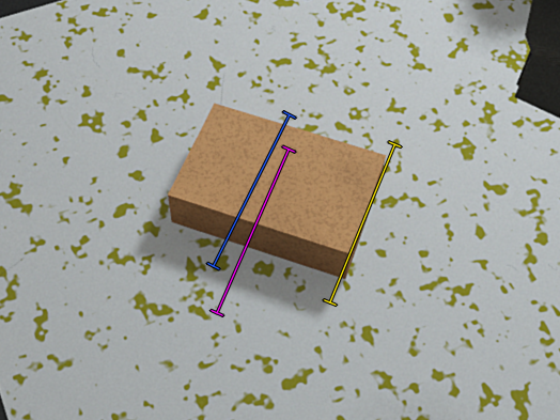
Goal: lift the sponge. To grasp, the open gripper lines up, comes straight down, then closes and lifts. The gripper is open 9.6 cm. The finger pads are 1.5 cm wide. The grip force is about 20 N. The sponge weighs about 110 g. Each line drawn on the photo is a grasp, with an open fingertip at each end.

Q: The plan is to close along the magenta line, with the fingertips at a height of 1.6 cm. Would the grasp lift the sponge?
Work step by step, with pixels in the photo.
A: Open fingertips: [216, 312] and [288, 149]
Way in: a finger hits the sponge at [277, 125].
Answer: No
